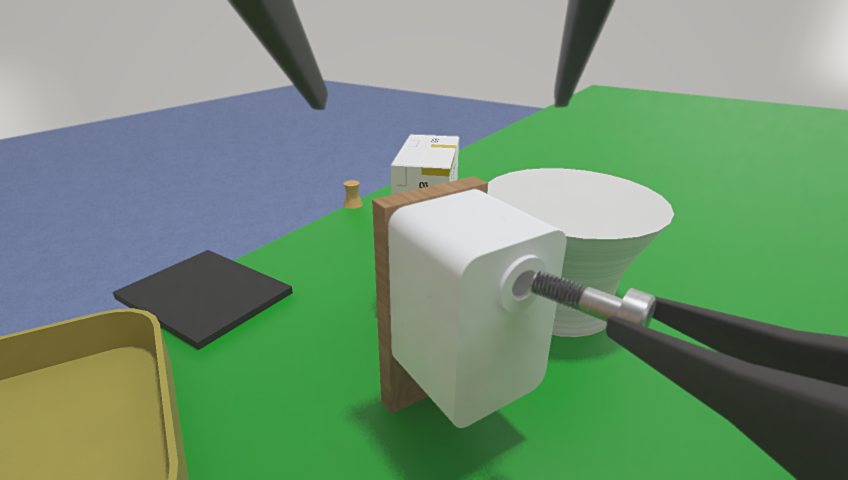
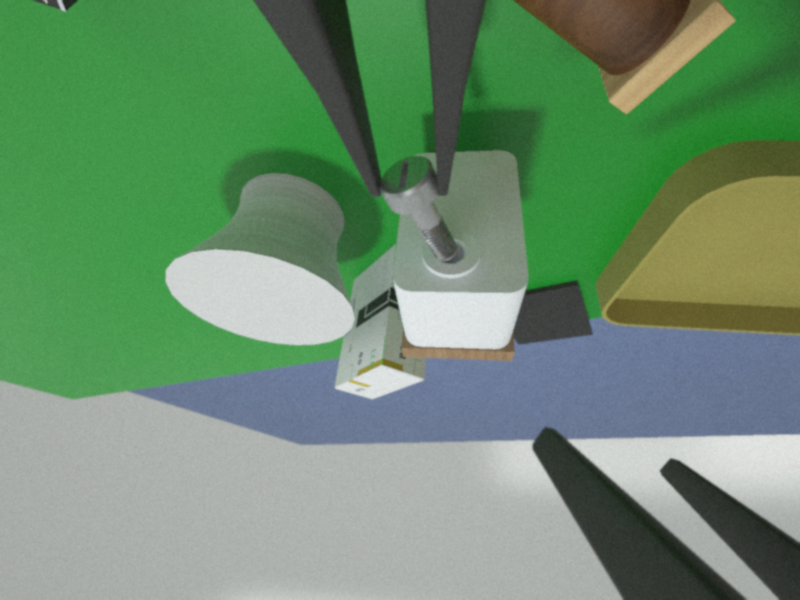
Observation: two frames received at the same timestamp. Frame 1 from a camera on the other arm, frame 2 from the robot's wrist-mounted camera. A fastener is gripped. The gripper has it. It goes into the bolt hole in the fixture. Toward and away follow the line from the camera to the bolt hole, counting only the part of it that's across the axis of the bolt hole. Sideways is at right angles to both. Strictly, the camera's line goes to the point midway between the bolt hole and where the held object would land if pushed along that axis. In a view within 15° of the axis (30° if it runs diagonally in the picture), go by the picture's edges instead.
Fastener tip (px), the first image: (535, 281)
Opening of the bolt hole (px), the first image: (524, 285)
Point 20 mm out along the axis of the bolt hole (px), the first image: (573, 317)
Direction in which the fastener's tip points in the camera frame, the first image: [-0.79, -0.30, 0.54]
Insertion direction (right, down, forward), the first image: [-0.55, -0.38, 0.74]
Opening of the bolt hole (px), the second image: (451, 251)
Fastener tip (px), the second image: (446, 251)
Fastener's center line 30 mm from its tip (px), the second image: (409, 183)
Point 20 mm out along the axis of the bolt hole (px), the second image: (451, 207)
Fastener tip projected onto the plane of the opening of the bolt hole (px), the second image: (446, 257)
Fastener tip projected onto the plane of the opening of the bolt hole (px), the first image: (528, 276)
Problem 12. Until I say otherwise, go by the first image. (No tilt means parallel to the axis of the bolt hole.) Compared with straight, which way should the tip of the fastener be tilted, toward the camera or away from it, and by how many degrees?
Away from the camera, 15°
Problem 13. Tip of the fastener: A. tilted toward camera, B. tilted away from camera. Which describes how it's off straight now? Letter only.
A
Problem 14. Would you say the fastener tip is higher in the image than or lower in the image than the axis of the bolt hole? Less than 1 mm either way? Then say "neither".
Higher
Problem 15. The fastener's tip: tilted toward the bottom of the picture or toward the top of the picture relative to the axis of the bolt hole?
Down
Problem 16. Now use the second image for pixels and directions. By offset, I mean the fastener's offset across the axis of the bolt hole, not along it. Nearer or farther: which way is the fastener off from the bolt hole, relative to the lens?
Nearer
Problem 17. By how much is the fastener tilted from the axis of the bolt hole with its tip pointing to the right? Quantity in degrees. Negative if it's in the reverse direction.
19
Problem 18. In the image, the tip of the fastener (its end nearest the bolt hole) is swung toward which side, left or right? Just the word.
right
